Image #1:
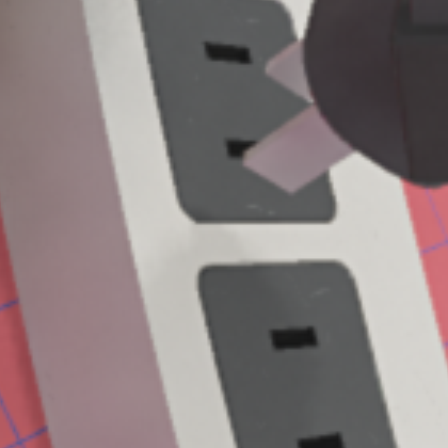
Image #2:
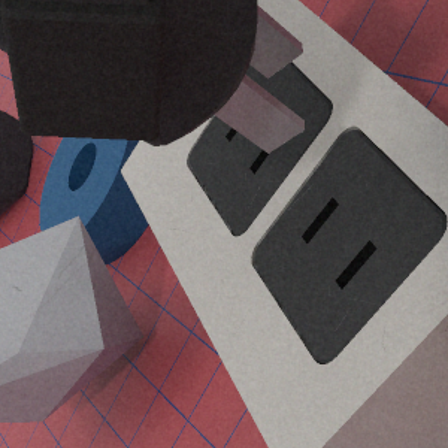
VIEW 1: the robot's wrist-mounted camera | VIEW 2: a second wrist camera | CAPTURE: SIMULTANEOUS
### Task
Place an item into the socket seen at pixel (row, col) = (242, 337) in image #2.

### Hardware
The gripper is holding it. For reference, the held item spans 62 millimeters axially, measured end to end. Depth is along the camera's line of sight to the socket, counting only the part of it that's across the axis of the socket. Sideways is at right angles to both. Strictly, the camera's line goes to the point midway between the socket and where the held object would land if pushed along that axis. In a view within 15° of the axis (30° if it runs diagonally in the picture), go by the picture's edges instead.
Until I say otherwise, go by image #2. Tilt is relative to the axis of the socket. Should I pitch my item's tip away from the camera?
No.

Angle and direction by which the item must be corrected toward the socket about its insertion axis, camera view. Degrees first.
31° counterclockwise

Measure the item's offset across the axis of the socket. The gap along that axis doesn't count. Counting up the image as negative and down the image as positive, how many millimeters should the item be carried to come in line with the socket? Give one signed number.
+11.6 mm

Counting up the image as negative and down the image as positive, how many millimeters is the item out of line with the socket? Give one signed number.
-11.6 mm

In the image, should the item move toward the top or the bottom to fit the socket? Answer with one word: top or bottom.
bottom
